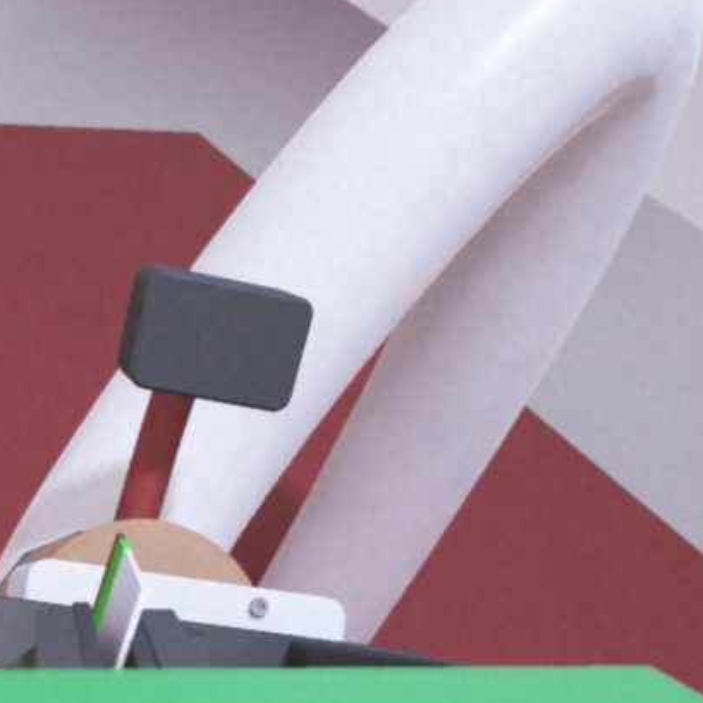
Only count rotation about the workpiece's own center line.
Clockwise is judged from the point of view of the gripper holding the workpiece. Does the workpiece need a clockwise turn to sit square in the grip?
no

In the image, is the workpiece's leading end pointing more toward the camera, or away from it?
away

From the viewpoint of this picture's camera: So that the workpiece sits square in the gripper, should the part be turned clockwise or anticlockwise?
anticlockwise

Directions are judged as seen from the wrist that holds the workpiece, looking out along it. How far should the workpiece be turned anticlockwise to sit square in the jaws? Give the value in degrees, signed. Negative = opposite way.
17
